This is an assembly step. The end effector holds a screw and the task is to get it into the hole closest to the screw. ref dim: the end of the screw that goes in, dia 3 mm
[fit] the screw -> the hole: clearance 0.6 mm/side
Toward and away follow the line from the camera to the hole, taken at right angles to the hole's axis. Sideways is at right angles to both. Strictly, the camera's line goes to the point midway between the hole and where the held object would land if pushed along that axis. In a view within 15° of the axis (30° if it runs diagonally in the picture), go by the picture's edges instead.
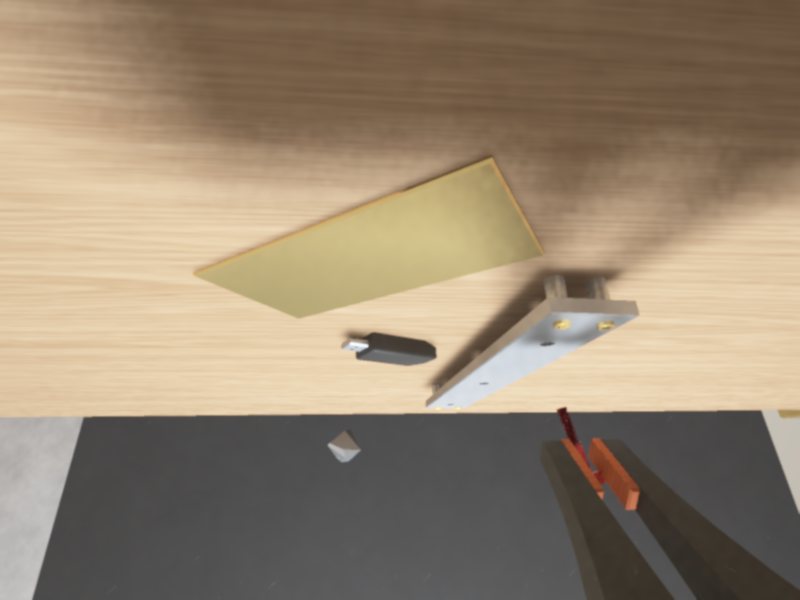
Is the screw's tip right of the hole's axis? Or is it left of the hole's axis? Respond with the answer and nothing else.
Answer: Right
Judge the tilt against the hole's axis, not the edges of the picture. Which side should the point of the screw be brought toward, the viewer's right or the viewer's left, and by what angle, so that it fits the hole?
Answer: The viewer's right, 11°
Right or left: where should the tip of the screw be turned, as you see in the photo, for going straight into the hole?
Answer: right
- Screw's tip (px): (561, 408)
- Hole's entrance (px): (547, 344)
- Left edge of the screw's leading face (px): (555, 409)
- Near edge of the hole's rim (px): (547, 342)
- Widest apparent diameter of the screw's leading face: 12 px
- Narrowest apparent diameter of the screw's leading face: 1 px
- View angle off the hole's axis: 75°
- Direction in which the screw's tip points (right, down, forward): [-0.21, -0.88, 0.43]
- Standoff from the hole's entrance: 17.9 mm
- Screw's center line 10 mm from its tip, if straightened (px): (568, 447)
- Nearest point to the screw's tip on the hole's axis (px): (558, 408)
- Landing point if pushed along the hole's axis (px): (549, 344)
